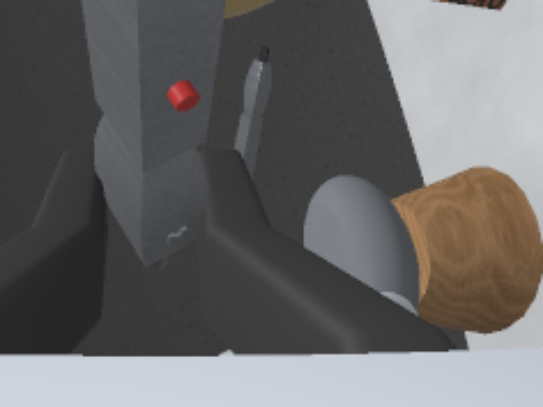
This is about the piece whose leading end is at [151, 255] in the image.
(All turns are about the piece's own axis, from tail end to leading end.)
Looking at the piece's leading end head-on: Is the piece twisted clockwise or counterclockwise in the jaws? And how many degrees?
30 degrees clockwise

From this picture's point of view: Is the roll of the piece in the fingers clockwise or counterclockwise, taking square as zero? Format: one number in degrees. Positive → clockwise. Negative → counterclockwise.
-30

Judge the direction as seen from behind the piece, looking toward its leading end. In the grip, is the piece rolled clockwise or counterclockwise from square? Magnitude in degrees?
30 degrees counterclockwise
